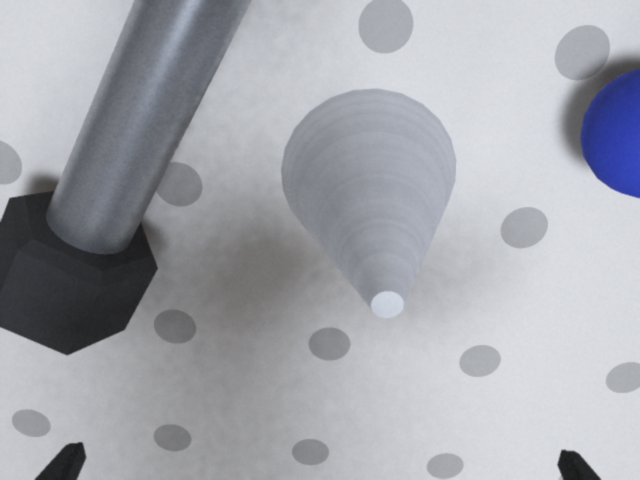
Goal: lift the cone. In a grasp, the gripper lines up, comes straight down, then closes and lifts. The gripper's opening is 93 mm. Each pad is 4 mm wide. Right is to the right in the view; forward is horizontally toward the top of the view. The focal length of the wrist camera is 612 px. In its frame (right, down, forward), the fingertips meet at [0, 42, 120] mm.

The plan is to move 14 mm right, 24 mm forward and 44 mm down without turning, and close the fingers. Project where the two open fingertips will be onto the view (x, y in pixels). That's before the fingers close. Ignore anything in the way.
[186, 236] and [574, 241]

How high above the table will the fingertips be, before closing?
45 mm

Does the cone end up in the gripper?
Yes.

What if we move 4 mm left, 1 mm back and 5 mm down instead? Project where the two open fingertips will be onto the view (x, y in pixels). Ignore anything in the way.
[73, 435] and [527, 442]

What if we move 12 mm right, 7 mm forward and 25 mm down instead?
[171, 342] and [581, 347]
